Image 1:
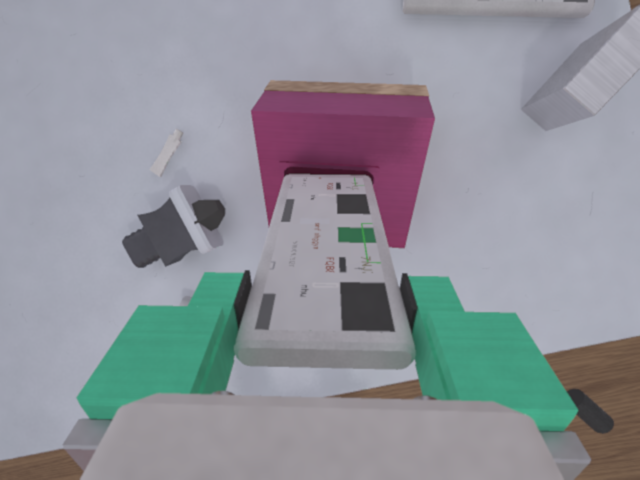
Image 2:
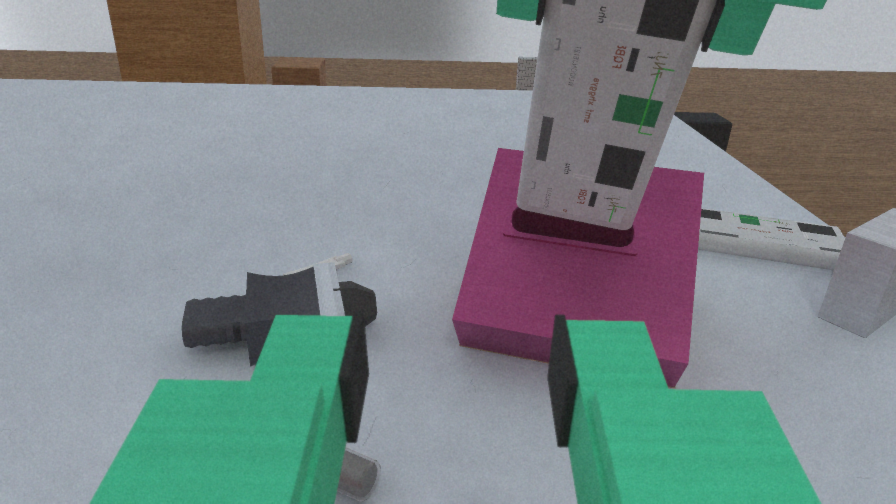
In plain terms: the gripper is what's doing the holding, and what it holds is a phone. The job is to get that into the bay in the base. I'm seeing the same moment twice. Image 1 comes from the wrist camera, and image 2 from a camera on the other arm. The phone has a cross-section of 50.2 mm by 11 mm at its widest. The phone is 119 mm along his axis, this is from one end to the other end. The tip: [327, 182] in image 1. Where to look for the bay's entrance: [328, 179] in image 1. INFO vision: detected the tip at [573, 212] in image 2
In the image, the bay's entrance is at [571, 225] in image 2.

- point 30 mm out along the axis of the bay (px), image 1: [322, 210]
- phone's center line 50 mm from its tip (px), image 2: [596, 124]
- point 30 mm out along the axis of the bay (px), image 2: [574, 186]
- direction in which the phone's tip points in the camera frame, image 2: [-0.01, 0.61, 0.79]
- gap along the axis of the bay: 6.9 mm
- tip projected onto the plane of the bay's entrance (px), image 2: [572, 221]
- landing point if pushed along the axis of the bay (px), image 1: [328, 176]
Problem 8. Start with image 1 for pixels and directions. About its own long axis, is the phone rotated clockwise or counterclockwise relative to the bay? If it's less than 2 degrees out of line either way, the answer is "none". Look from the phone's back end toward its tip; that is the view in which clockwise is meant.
none
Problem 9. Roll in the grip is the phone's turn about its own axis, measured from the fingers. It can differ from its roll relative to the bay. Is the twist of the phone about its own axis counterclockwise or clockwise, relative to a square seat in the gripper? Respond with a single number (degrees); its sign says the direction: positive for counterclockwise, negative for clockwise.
0
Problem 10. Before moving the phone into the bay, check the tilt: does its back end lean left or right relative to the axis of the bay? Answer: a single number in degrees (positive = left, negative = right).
-4
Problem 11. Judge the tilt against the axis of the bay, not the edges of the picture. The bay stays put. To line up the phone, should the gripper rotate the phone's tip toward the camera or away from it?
Rotate the tip 11° toward the camera.
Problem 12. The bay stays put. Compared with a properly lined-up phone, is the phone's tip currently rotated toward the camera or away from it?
The tip is rotated 11° away from the camera.
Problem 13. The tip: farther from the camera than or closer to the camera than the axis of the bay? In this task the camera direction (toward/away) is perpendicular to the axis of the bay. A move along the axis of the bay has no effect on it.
closer
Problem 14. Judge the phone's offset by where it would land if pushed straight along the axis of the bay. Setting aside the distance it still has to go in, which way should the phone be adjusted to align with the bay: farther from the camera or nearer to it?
Farther
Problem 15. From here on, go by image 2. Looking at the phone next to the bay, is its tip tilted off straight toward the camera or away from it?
Its tip is tilted off toward the camera.
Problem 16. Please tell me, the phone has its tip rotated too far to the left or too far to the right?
Too far to the left.
